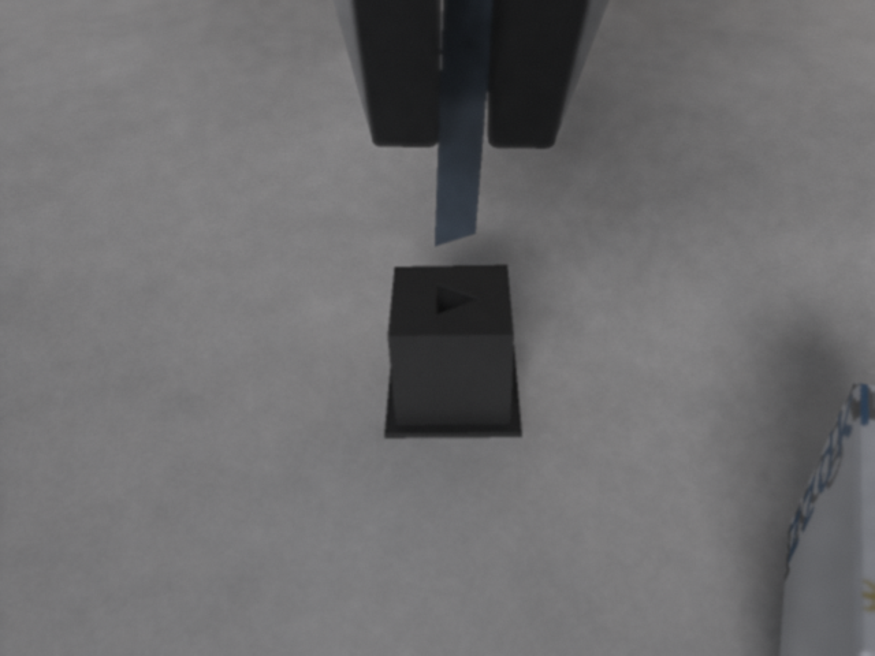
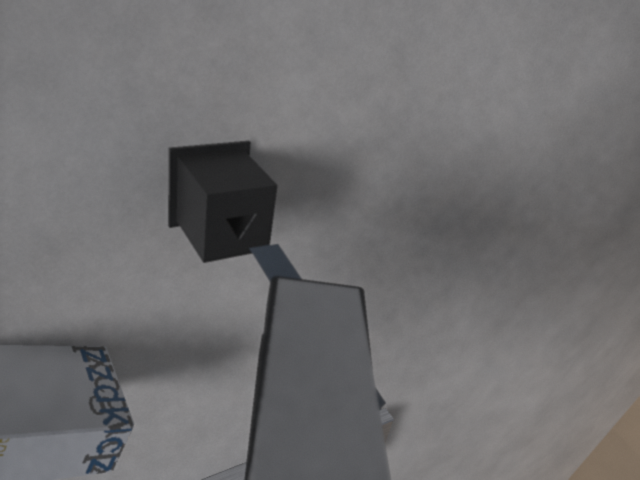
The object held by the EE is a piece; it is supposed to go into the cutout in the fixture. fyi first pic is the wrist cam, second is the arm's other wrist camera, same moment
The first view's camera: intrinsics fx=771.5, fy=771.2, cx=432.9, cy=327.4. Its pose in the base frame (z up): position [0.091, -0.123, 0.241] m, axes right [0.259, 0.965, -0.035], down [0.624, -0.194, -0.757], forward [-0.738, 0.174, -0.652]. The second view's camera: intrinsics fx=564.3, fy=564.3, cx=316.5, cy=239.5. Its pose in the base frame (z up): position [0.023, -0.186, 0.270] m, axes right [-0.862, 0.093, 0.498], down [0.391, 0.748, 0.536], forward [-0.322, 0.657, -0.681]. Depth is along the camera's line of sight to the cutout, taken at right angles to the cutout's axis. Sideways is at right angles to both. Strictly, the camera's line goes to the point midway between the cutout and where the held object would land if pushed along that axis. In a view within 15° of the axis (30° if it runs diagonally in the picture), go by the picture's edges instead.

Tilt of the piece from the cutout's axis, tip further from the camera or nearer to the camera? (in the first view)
Further
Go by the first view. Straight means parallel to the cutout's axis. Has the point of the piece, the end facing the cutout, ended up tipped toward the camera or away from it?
Away from it
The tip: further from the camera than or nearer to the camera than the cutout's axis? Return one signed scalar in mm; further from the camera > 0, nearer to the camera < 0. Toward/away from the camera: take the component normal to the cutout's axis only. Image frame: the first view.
-0.1
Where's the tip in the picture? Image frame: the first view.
(448,232)
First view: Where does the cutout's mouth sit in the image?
(450,298)
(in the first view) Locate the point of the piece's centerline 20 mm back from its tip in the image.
(454,116)
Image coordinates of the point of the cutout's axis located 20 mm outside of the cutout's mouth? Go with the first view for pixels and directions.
(448,195)
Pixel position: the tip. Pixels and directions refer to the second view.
(262,253)
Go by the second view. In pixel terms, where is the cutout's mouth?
(240,224)
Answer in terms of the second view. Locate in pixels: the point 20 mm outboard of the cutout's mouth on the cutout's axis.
(275,269)
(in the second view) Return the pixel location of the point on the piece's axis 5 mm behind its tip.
(271,266)
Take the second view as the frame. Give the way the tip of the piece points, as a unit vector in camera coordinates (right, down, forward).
[-0.45, -0.59, 0.67]
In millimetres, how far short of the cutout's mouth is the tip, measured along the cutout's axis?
13.2 mm
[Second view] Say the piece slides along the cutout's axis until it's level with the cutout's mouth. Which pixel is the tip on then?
(240,224)
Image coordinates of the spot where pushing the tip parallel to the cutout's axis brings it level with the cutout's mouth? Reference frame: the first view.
(450,298)
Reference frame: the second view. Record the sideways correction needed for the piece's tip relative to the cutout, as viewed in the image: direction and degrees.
Left, 4°
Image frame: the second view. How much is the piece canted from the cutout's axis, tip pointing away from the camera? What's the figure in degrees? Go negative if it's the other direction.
-2
